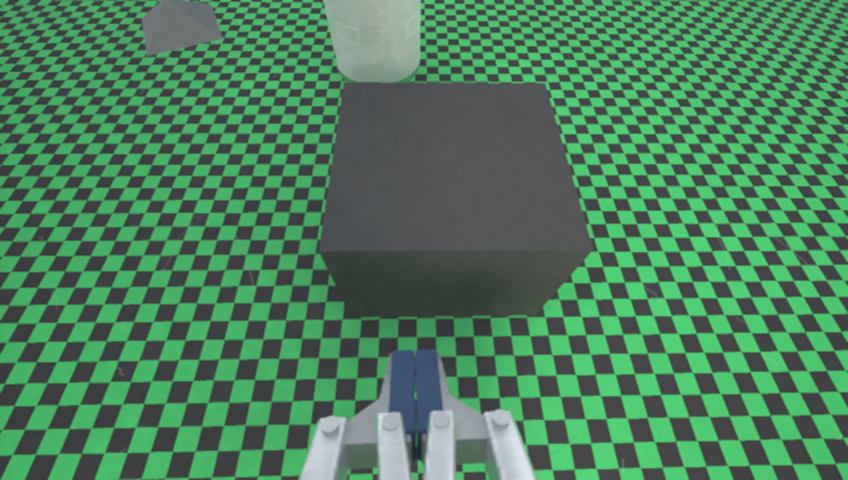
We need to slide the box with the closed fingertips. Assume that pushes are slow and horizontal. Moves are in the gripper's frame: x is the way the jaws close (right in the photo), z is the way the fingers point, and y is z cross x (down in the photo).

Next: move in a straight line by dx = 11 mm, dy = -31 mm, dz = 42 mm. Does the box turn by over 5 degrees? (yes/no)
no

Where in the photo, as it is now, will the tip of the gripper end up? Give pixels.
(439, 229)
